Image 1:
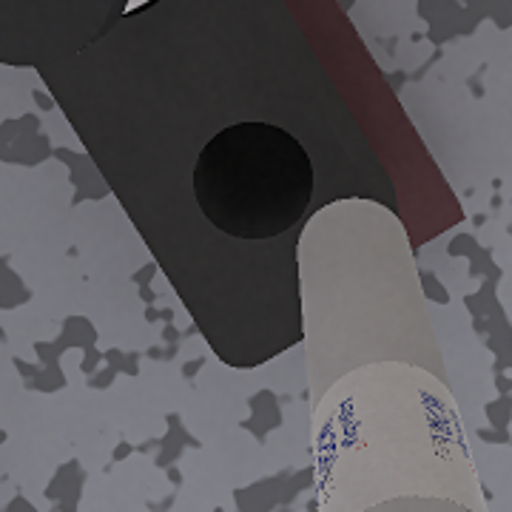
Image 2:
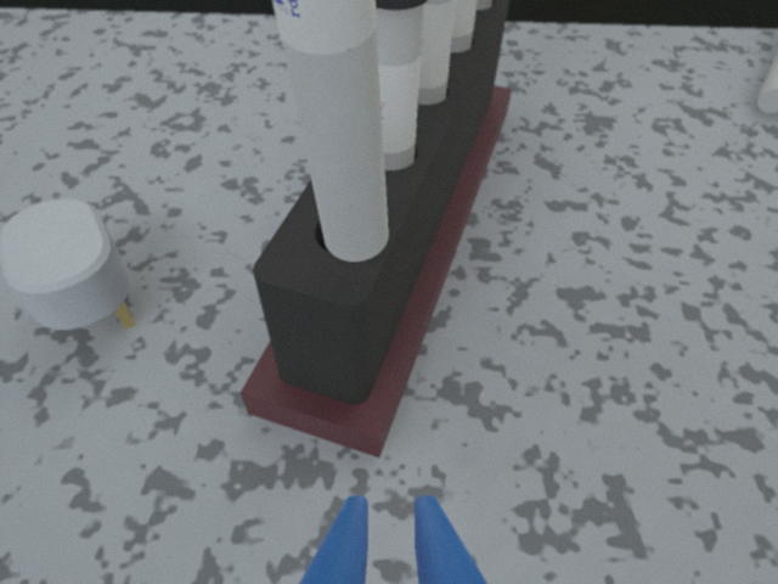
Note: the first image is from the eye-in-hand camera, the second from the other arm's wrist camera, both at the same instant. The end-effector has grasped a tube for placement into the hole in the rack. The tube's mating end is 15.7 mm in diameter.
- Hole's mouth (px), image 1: x=253, y=180
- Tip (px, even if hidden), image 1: x=353, y=249
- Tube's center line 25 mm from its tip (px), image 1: x=365, y=317
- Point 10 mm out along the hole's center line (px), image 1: x=249, y=193
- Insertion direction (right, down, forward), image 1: [-0.05, -0.11, 0.99]
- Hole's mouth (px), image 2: x=345, y=232
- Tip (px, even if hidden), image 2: x=356, y=237
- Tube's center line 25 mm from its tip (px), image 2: x=346, y=164
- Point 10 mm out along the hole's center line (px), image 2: x=344, y=205
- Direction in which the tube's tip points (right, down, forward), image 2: [0.04, 0.52, 0.85]
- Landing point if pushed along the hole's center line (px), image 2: x=358, y=275
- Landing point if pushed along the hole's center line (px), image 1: x=352, y=228
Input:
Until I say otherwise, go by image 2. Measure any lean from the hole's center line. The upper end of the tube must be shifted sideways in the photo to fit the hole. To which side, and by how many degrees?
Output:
Right, 4°
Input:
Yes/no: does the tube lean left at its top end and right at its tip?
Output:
yes
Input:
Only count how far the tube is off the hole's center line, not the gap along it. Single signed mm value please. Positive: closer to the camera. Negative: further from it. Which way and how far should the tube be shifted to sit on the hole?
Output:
-16
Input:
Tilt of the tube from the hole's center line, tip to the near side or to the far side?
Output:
Far side
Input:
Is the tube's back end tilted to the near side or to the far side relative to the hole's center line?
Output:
Near side
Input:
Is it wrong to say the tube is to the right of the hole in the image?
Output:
No
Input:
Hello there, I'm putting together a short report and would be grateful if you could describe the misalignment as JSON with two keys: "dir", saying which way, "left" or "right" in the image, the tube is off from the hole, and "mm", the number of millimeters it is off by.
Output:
{"dir": "right", "mm": 3}
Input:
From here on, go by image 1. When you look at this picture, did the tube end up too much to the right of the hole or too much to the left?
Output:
right
